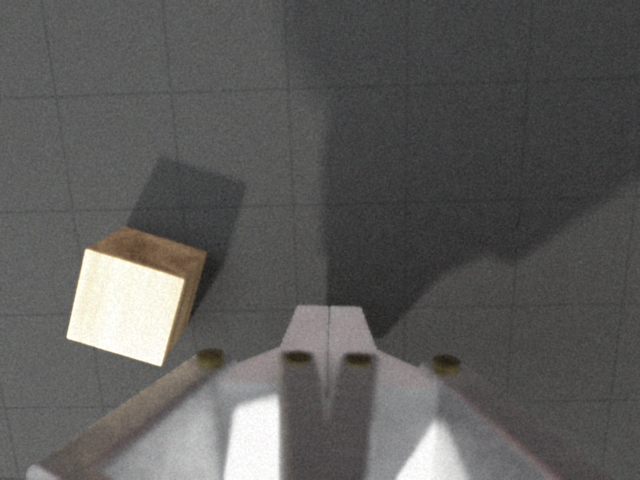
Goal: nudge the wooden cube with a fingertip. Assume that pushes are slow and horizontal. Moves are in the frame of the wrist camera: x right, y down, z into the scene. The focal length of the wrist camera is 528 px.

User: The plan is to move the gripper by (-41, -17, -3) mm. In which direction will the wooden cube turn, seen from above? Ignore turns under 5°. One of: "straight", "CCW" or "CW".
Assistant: CCW

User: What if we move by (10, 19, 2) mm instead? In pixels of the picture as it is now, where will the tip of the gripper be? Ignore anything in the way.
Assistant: (368, 428)

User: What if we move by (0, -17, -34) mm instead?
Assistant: (331, 298)
